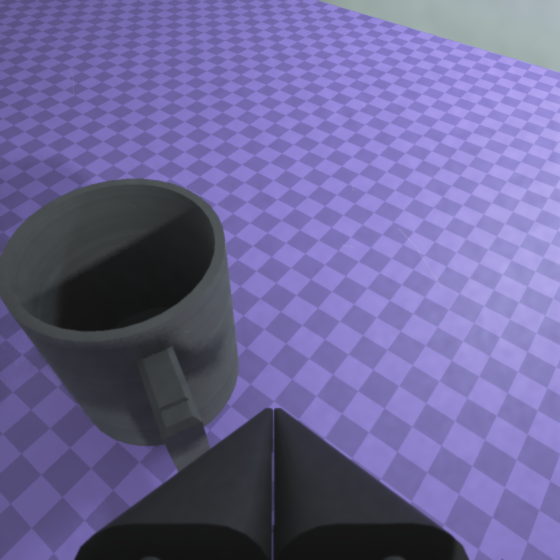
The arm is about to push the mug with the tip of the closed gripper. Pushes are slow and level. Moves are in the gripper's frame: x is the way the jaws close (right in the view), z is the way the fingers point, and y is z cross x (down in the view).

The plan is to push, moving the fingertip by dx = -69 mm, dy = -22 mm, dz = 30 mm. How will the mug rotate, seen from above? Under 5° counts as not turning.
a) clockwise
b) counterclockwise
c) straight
a

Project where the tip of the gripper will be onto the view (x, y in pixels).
(56, 311)

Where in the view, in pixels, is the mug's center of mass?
(149, 337)

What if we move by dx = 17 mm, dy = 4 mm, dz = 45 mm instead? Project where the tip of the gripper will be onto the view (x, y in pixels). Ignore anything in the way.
(320, 366)

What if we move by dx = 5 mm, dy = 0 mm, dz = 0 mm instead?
(293, 424)
